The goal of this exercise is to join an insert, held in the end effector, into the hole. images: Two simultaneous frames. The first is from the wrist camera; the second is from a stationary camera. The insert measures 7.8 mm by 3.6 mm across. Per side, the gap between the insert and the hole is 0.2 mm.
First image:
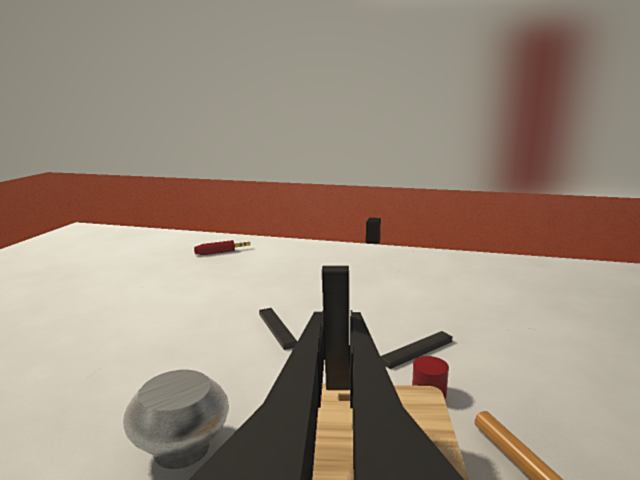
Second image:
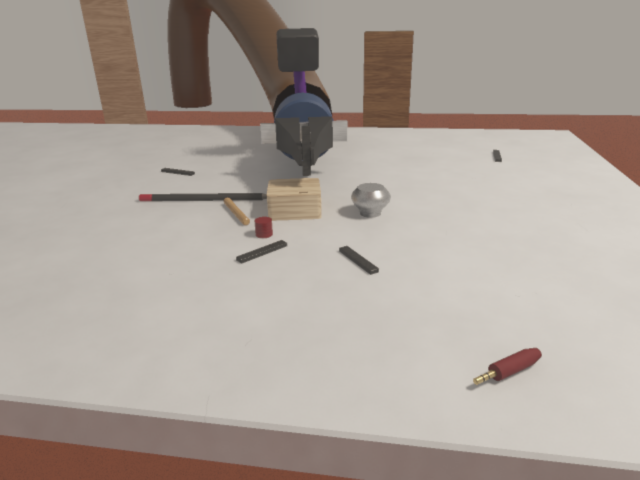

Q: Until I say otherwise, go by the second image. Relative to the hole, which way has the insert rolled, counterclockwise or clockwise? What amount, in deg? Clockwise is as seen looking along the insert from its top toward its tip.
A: 0 deg
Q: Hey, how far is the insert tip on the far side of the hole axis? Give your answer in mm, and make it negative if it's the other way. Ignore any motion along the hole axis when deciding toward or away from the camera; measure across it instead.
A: 12
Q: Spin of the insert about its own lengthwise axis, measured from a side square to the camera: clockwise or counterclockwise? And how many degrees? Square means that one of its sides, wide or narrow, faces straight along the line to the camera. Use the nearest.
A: Can't tell exactly from this view: probably between 41 deg clockwise and 15 deg counterclockwise. A closer look or another angle would help.
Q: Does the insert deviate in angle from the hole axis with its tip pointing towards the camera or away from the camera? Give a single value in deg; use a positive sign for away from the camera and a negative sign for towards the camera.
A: -10
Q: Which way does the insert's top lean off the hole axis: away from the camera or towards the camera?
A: away
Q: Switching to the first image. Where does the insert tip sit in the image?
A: (338, 386)
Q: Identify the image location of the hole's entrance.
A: (350, 397)
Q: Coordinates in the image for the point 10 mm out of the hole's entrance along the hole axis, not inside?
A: (350, 372)
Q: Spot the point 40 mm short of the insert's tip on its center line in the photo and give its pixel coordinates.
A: (335, 281)
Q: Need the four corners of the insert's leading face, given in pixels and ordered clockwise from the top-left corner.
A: (326, 382), (350, 382), (350, 391), (325, 390)
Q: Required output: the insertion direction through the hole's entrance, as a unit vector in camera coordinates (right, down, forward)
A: [0.01, 0.95, 0.30]
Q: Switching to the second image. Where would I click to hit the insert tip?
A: (306, 175)
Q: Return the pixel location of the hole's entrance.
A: (303, 192)
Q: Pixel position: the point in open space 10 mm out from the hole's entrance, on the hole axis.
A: (302, 181)
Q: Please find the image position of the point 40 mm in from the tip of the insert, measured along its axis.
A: (305, 131)
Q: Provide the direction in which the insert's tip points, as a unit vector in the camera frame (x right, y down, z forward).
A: [0.01, 0.96, 0.27]
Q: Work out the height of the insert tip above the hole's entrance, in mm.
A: 12 mm
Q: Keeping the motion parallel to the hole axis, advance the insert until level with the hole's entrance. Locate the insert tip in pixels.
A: (307, 187)
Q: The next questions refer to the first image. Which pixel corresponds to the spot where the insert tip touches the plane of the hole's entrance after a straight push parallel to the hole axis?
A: (337, 418)
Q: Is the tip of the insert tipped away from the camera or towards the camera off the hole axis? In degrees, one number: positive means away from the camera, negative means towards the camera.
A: 10
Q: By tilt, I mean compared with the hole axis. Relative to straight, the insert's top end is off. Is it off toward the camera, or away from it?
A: toward
